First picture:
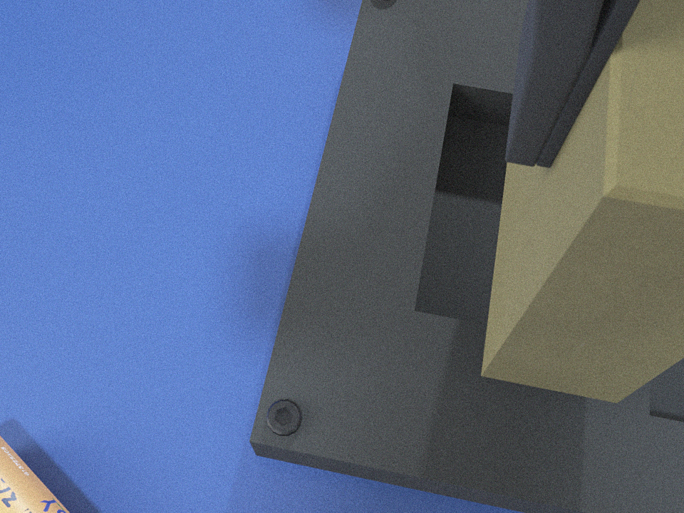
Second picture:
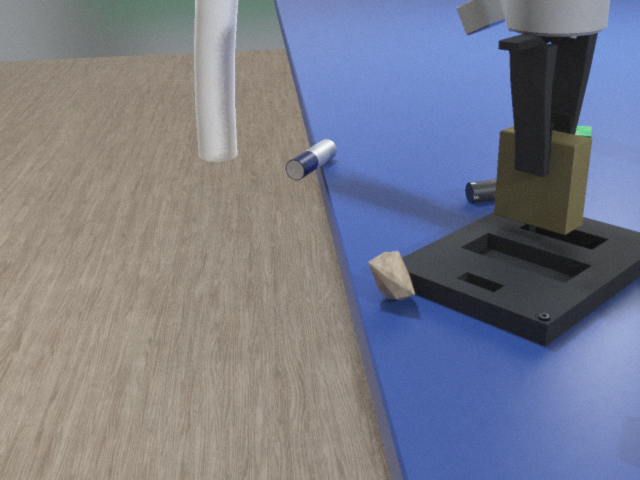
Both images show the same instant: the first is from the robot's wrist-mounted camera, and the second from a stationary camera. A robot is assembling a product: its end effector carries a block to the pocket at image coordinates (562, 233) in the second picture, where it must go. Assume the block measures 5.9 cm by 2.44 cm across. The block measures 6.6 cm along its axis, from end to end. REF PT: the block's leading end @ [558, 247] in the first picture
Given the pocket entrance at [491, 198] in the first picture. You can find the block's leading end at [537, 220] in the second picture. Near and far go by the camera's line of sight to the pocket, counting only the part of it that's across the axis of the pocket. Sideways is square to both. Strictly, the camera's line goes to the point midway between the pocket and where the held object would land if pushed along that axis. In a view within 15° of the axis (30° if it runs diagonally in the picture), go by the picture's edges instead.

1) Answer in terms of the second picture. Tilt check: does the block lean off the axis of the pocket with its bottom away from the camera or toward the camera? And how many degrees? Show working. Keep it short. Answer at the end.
If it were straight, the block would be seen about 68° from end-on
It's seen about 68° from end-on
Its top leans 68 - 68 = 0°
Answer: 0 degrees
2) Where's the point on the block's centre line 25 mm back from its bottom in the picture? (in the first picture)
[601, 181]
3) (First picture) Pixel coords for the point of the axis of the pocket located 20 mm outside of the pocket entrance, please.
[512, 147]
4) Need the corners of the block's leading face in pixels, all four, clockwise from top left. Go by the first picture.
[515, 122], [620, 140], [610, 398], [485, 373]
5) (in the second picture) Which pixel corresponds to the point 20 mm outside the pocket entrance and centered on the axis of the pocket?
[565, 208]
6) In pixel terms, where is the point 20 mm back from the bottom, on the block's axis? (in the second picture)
[539, 195]
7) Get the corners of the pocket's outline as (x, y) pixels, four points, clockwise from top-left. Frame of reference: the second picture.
[518, 227], [536, 218], [608, 239], [592, 249]
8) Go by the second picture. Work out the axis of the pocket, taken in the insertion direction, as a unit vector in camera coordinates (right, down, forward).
[0.03, 0.91, 0.41]
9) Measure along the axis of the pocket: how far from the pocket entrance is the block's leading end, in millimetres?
10.5 mm
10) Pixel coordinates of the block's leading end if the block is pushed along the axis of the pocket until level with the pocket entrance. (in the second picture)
[535, 233]
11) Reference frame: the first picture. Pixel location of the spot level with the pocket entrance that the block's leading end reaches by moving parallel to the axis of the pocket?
[544, 269]
